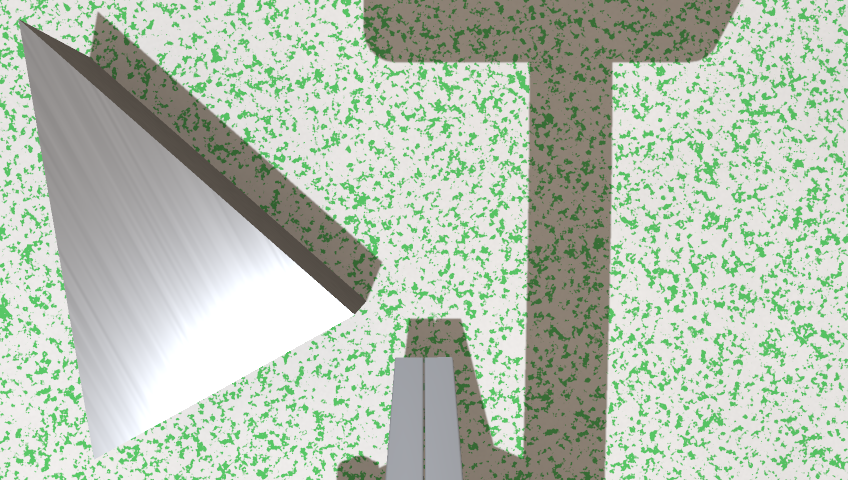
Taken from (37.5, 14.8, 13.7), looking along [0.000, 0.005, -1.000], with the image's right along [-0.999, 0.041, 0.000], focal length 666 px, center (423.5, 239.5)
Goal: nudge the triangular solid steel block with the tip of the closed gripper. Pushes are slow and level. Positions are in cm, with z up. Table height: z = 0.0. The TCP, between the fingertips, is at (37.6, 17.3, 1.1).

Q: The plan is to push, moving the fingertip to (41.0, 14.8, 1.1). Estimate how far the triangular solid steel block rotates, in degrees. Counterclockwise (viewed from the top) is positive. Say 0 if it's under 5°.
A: 25

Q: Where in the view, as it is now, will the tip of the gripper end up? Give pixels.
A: (234, 243)

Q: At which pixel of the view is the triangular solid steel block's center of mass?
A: (181, 262)

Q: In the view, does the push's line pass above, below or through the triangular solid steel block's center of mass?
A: Above it

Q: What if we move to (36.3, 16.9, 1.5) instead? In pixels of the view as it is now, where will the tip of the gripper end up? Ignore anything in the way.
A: (491, 350)

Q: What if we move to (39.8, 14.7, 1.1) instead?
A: (300, 238)
